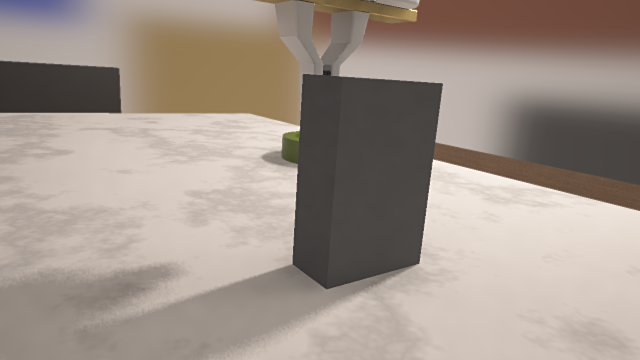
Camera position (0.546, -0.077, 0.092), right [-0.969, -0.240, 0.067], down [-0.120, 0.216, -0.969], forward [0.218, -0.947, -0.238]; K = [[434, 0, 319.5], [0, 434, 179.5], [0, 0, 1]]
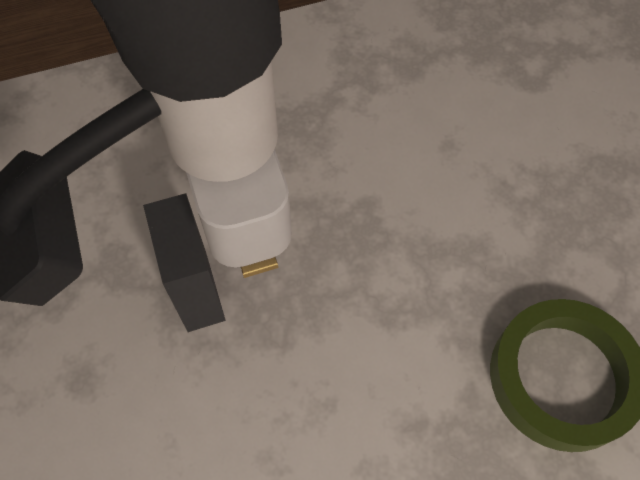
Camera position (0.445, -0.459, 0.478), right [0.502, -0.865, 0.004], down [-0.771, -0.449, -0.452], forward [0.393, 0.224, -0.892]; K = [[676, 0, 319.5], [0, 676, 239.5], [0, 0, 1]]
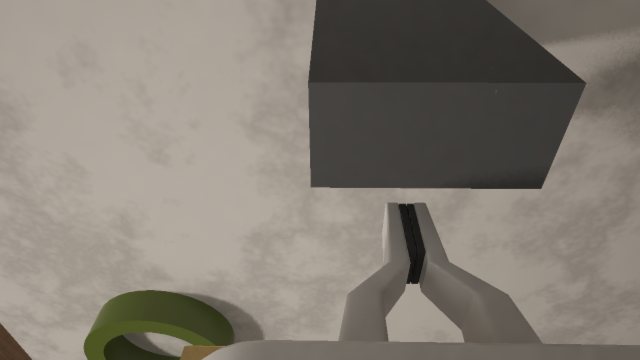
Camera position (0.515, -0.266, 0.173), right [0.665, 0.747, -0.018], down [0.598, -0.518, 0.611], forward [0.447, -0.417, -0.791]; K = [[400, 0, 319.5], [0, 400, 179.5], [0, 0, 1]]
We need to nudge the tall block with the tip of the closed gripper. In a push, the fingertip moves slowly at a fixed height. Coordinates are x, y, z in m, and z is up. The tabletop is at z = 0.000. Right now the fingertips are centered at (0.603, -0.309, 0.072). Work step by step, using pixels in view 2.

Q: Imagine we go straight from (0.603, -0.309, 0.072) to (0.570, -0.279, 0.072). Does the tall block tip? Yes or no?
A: Center of mass: (187, 266)
Path: (243, 231) to (178, 249)
The push is 0.072 m up, and the edge of the base is 0.015 m past the center of mass.
Tipping takes table friction over about 0.2, and most tables have more.
Answer: Yes
